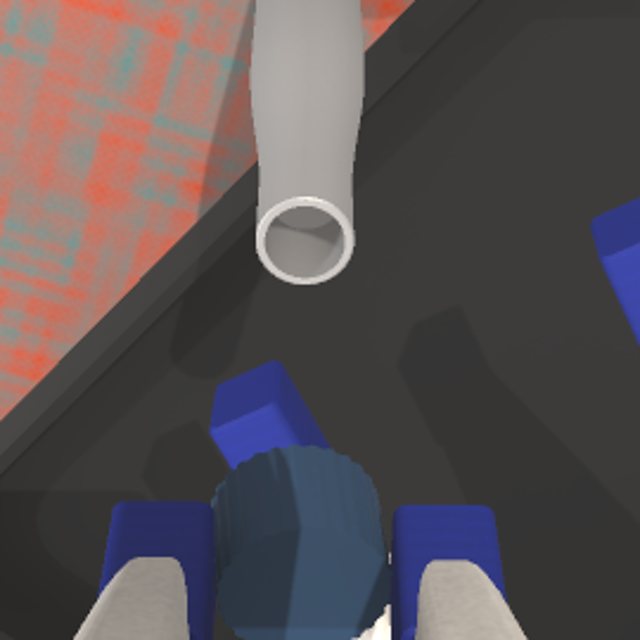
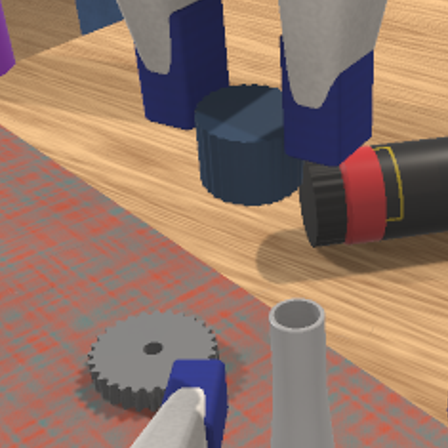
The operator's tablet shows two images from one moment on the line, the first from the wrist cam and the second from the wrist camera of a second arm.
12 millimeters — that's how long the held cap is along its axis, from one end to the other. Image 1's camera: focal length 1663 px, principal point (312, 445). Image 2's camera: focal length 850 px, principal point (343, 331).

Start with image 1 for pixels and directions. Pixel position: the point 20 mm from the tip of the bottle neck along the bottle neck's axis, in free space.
(303, 334)
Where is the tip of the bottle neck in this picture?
(304, 242)
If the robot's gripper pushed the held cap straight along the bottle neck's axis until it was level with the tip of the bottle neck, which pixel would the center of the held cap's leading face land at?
(298, 326)
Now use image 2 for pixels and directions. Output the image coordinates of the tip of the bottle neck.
(297, 314)
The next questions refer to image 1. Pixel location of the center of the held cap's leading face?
(294, 509)
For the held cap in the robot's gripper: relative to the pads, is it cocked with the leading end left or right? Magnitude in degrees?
Left, 6 deg
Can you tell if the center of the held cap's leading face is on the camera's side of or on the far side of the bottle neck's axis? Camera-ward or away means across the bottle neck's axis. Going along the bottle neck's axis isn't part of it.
Far side
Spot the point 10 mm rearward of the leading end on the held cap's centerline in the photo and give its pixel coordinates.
(303, 581)
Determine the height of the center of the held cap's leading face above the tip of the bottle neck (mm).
35.3 mm
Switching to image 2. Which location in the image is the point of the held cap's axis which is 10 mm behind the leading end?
(249, 120)
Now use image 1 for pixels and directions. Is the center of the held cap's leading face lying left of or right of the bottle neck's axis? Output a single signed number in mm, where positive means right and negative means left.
-0.6
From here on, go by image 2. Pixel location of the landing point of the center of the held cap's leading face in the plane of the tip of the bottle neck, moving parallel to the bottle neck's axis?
(264, 344)
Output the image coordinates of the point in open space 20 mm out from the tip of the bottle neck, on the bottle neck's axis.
(293, 226)
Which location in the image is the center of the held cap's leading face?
(252, 175)
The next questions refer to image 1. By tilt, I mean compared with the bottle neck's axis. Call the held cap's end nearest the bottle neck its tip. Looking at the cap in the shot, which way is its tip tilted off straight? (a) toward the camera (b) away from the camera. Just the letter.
a
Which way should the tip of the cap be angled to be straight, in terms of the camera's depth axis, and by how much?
Away from the camera, 5°
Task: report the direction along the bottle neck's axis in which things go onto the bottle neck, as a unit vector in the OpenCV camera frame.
[0.00, -0.57, 0.82]
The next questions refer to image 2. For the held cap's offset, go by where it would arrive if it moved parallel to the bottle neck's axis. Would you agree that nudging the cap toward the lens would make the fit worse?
Yes
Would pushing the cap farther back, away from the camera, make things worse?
No
